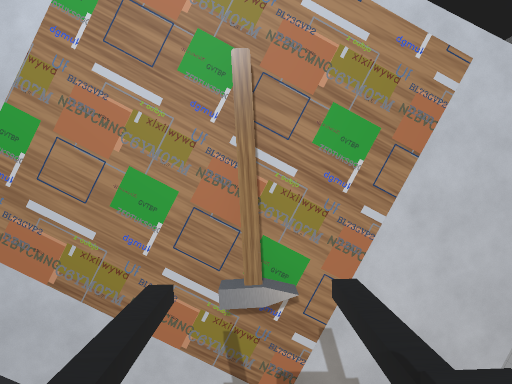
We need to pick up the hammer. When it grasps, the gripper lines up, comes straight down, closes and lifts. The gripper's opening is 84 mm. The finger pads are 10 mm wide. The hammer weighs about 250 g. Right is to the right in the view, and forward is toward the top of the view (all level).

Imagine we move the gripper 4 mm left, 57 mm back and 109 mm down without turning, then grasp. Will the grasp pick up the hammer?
No

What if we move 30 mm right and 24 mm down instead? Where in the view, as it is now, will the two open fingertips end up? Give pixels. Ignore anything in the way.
(234, 271) and (361, 267)

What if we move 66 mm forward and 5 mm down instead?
(176, 169) and (329, 165)
